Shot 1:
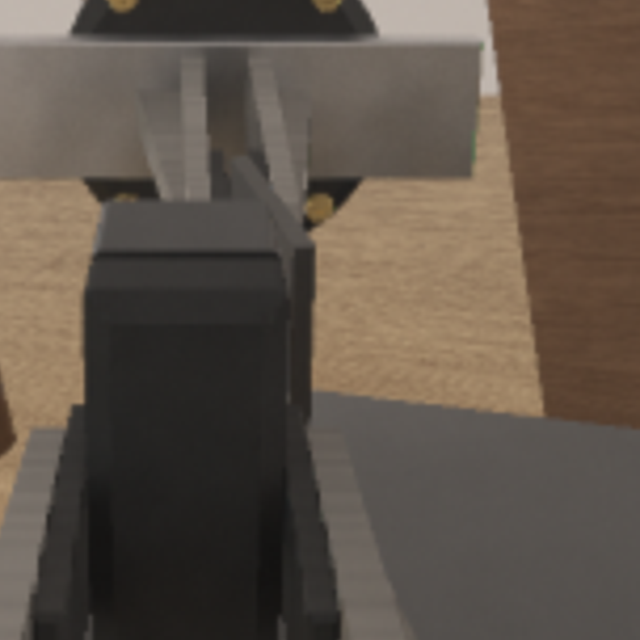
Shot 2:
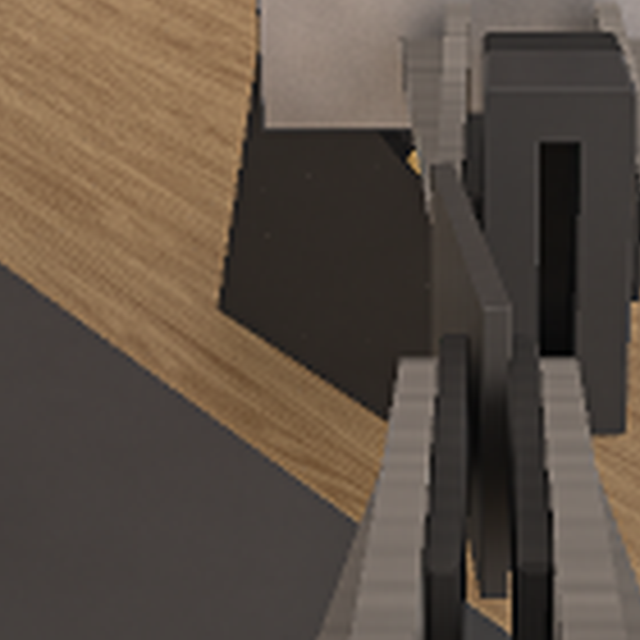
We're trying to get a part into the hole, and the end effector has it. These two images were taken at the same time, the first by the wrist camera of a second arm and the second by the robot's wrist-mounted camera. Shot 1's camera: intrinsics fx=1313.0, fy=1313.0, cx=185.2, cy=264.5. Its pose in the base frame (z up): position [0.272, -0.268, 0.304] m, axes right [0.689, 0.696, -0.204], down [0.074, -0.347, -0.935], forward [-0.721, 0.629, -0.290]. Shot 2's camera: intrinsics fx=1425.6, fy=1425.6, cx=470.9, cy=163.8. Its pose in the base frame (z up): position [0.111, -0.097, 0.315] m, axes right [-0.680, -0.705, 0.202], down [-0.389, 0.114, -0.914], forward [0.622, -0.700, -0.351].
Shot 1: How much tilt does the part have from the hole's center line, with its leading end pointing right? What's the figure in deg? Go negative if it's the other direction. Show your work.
Leading end at (301,368)
10 mm back along its center line: (278,327)
If it were straight, that would be at (293,327)
The difference has a component of 15.0 px left
At about 9.98 px/mm, that's 15.0 / 9.98 = 1.5 mm
Its tail end leans asin(1.5 / 10) = 9° that way, so its leading end points right
So: +9
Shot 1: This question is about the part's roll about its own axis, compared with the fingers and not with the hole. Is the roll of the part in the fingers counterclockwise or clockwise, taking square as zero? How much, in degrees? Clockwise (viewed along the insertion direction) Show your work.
Across its leading end, its midline runs from (290,368) to (312,367)
Square in the fingers, that would run from (290,368) to (312,367)
So it's rolled about 0°
So: 0°
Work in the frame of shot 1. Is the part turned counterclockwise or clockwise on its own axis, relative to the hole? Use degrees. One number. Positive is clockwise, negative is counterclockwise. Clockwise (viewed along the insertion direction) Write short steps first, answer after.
Across its leading end, its midline runs from (290,368) to (312,367)
Matched to the hole, that would run from (290,368) to (312,367)
So it's rolled about 0°
So: 0
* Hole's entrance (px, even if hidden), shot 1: (185,392)
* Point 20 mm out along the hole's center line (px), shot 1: (185,311)
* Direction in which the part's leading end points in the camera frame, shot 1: [0.15, 0.33, -0.93]
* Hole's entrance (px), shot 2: (556,270)
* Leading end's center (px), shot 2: (442,284)
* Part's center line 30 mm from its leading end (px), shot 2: (492,445)
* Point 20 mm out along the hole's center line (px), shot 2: (567,364)
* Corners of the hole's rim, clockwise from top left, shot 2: (540,144), (578,144), (572,388), (536,388)
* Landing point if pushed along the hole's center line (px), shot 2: (444,266)
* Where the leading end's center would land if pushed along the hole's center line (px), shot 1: (306,388)
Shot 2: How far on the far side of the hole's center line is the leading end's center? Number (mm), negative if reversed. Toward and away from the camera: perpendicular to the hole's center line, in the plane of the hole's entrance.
-0.6
